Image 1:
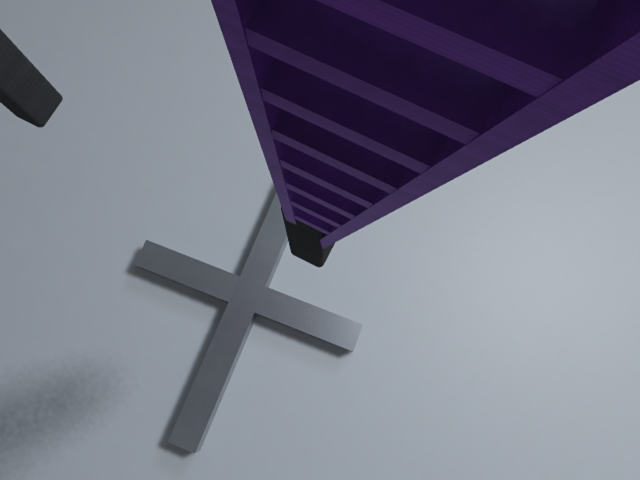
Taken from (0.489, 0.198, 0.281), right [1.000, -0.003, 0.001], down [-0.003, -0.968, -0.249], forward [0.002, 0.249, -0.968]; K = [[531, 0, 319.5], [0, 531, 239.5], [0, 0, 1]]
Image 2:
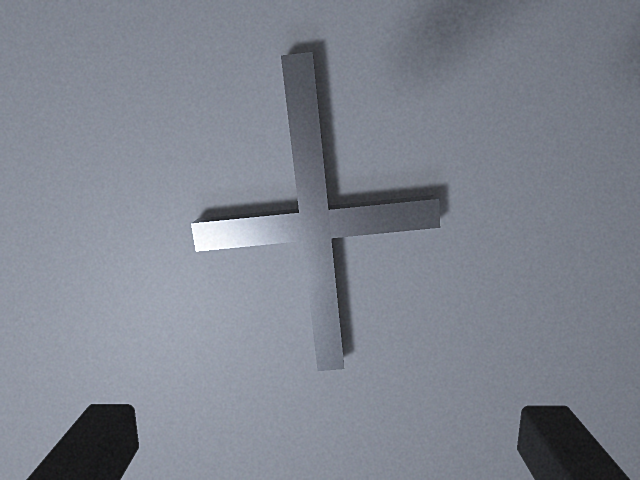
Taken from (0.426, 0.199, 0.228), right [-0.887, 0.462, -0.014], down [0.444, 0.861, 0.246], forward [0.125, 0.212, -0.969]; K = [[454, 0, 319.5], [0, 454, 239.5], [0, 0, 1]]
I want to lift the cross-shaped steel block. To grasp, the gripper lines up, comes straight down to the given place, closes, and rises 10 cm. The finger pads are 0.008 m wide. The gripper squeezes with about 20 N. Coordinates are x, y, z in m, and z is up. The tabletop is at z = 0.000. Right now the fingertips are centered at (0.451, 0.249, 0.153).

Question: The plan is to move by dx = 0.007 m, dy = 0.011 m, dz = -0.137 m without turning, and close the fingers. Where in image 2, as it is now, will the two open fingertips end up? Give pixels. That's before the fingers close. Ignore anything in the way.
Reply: (249, 269) and (397, 269)

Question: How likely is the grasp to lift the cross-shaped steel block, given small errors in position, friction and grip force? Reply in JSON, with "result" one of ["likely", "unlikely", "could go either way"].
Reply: {"result": "unlikely"}
